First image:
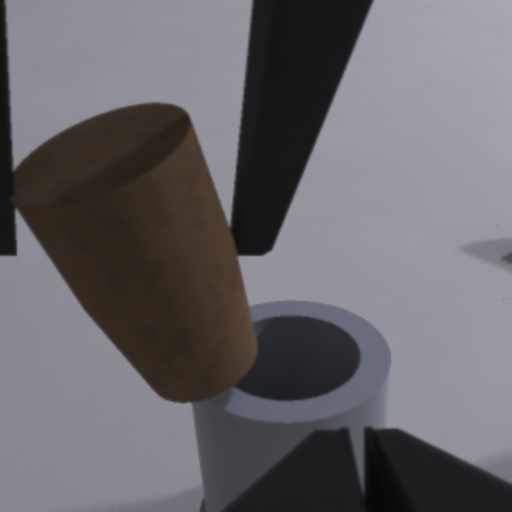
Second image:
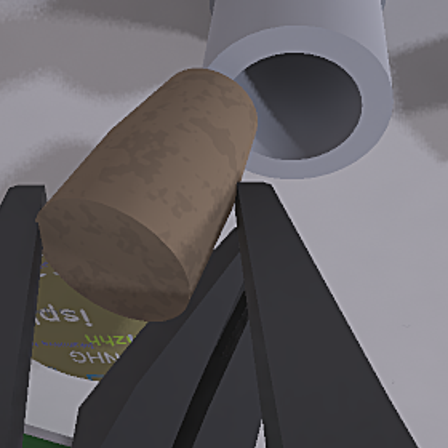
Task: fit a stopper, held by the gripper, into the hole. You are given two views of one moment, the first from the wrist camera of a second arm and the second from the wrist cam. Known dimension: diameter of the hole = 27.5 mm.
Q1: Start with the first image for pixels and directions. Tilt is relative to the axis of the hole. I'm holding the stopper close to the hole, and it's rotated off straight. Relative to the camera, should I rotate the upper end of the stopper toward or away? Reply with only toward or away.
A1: away
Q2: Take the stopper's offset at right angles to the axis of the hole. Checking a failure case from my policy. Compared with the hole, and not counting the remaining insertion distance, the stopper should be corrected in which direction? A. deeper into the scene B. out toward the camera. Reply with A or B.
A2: A
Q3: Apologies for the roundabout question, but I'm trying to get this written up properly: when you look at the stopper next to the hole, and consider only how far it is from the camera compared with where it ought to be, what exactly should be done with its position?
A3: Move it farther from the camera
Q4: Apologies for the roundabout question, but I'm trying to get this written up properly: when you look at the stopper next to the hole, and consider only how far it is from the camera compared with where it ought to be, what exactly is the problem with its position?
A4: It's too close to the camera
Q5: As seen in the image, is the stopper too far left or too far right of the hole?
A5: Too far left
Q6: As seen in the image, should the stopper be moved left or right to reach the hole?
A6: Right
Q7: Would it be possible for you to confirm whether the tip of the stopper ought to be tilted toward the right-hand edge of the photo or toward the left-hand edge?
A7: It ought to be tilted toward the left-hand edge.
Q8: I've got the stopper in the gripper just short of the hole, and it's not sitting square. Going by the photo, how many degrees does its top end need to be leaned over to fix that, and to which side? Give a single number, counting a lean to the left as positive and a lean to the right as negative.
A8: -15°
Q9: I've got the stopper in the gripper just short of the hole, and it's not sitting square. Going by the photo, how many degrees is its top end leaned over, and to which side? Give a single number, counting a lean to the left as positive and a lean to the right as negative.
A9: 15°
